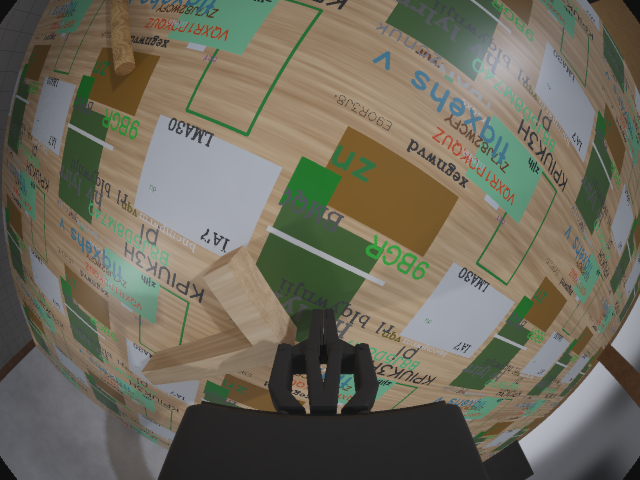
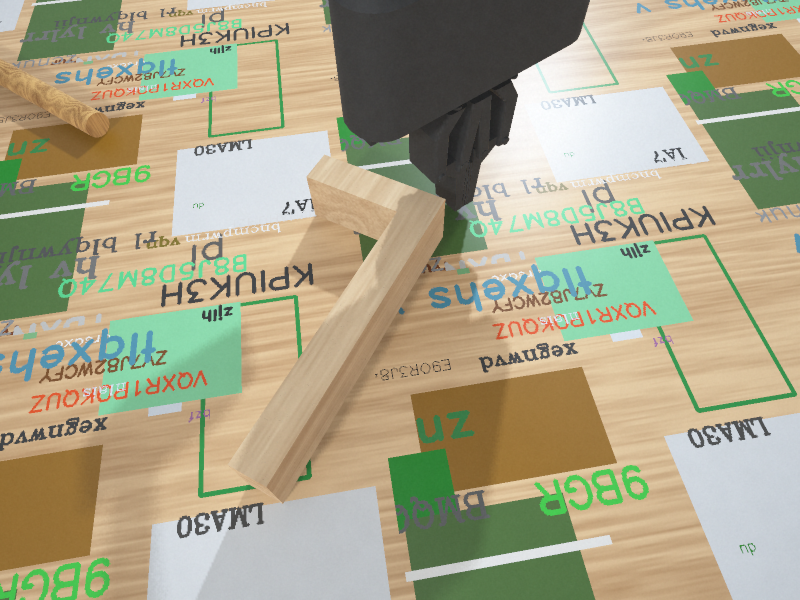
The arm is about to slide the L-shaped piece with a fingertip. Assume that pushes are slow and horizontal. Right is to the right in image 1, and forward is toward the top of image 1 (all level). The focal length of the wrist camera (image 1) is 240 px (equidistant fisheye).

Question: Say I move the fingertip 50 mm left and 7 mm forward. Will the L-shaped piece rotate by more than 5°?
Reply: Yes
